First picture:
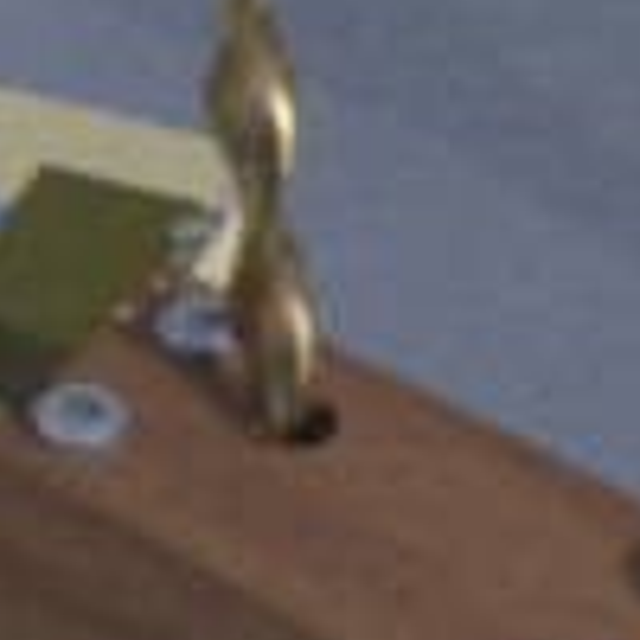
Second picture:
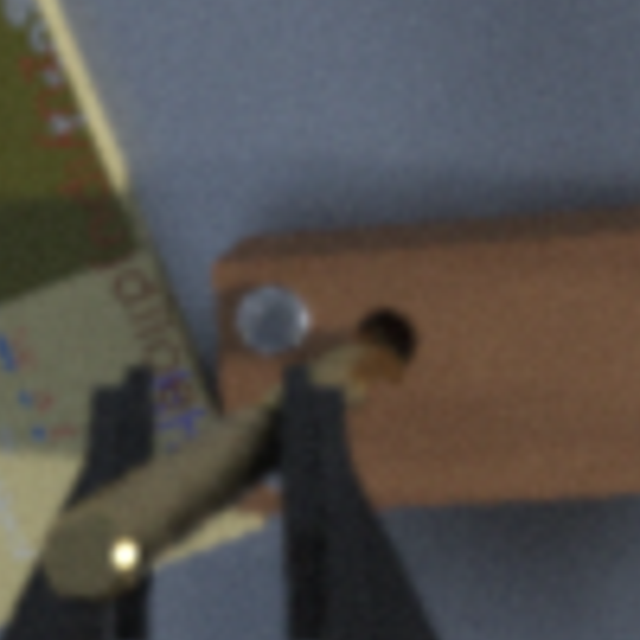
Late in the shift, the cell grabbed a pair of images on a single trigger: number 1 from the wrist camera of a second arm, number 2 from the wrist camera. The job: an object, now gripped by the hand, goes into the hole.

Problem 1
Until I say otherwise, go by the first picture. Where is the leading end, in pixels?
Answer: (279, 424)
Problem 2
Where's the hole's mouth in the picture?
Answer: (293, 420)
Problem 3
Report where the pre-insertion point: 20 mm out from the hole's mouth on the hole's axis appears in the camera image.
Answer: (307, 161)
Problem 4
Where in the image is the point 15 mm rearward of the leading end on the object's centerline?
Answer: (260, 219)
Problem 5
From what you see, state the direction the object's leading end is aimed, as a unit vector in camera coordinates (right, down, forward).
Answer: [0.10, 0.74, 0.67]
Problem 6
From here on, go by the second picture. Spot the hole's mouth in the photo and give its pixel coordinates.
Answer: (384, 340)
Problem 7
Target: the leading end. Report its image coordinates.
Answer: (384, 356)
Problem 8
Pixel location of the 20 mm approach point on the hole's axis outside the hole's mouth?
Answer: (367, 377)
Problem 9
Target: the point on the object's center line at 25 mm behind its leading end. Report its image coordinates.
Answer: (313, 404)
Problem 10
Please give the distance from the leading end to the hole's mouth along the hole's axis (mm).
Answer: 0.4
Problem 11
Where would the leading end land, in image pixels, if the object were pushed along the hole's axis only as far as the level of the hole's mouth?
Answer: (384, 356)
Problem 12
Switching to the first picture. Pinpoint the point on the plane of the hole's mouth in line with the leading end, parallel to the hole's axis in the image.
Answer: (278, 429)
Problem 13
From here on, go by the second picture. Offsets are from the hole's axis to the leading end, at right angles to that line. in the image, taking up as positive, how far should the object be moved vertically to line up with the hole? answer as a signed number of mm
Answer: +1.4 mm
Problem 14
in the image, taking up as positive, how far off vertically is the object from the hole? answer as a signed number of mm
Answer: -1.4 mm
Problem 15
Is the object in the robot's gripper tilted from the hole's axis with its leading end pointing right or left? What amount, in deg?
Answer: 9° right
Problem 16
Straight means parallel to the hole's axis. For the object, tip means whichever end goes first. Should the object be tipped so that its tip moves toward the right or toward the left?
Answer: Its tip should move toward the left.
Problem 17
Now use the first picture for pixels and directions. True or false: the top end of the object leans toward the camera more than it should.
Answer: False
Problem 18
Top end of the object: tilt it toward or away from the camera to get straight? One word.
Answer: toward
